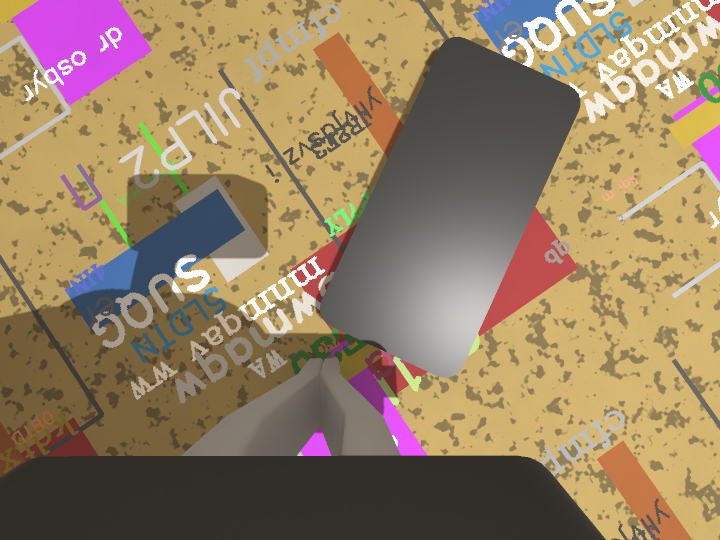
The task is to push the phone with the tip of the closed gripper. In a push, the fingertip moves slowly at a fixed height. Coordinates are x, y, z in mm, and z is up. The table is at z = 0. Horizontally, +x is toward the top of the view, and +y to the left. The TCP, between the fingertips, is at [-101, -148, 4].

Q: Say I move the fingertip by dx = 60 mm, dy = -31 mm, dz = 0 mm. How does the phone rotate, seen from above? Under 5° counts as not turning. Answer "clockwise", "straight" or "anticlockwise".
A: clockwise

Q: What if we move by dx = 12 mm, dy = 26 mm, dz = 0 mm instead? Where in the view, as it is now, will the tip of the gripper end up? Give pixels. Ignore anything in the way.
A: [265, 357]
